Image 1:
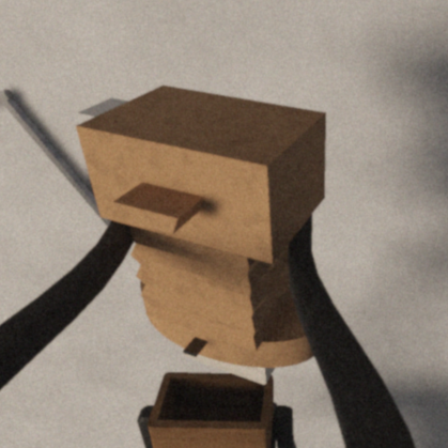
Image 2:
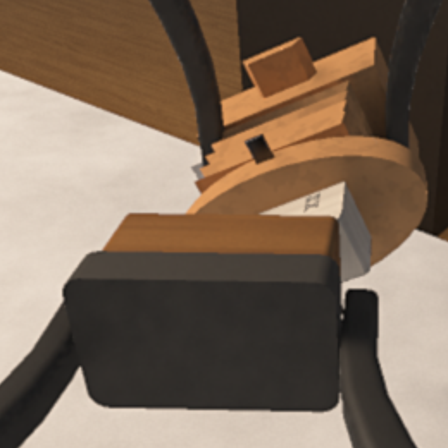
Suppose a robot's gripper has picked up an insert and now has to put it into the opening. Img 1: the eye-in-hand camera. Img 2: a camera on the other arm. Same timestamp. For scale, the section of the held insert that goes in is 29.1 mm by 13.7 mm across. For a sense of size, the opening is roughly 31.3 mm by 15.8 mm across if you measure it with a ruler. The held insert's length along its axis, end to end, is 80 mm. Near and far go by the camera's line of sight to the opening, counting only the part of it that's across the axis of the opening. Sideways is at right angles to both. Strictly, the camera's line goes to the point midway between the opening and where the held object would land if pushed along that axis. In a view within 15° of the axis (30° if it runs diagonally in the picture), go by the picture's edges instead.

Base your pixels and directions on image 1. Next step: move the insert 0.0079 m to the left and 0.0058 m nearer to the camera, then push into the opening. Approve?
Not yet. Roll the insert 22 deg anticlockwise, as seen from its rear end. Then make that move, and guide it straight in.
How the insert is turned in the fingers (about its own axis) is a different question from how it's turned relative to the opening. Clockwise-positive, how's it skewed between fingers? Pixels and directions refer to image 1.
+22°
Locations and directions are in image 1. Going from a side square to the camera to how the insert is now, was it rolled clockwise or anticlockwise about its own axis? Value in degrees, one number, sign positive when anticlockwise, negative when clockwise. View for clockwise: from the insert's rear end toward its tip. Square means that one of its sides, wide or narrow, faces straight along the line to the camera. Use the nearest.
-36
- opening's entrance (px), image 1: (213, 399)
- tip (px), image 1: (235, 355)
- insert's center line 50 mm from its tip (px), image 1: (219, 225)
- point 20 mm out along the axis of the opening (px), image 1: (208, 355)
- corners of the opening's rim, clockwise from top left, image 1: (170, 377), (265, 380), (260, 422), (156, 420)
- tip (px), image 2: (285, 271)
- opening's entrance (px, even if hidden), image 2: (236, 268)
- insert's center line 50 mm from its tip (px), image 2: (308, 166)
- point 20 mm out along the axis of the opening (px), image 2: (256, 216)
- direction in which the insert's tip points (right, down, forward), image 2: [0.00, 0.55, -0.84]
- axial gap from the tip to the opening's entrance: 0.0120 m
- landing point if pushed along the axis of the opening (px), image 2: (276, 304)
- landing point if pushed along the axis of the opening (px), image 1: (237, 380)
